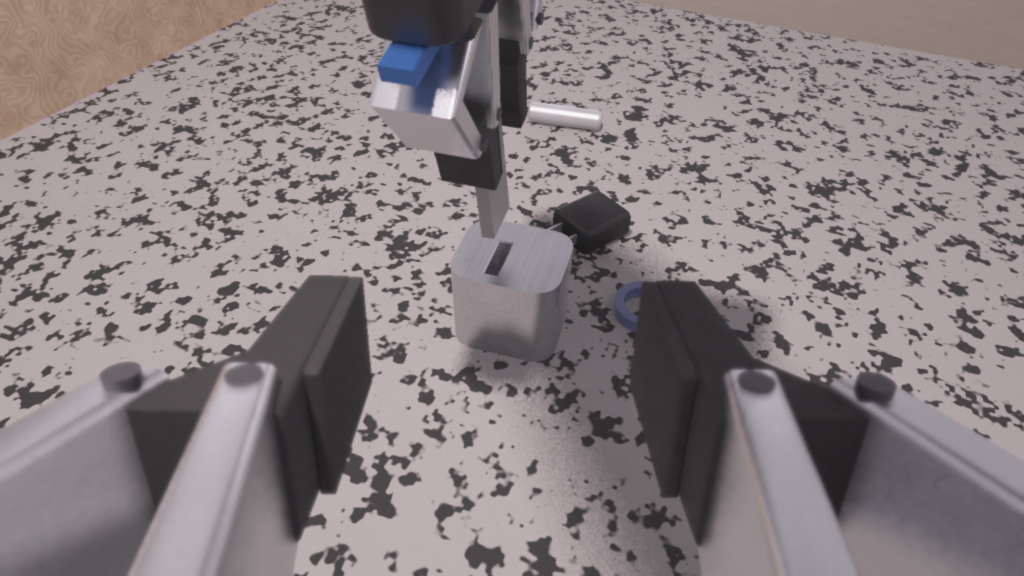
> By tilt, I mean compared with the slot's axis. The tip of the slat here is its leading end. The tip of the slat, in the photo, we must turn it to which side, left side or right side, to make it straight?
left

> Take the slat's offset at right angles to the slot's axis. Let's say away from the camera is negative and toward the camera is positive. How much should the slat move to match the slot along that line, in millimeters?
+2 mm

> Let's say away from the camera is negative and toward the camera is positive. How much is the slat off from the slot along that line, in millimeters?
-2 mm

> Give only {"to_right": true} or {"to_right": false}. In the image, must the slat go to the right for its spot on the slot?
{"to_right": true}
